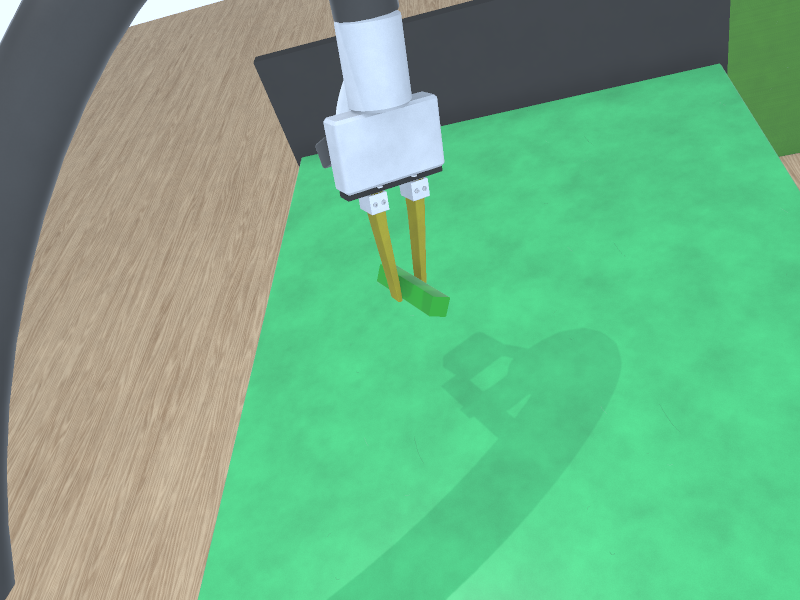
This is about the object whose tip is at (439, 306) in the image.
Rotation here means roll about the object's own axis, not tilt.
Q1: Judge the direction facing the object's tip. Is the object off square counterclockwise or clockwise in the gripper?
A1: Clockwise

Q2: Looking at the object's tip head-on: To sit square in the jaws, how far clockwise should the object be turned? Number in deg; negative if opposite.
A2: -23
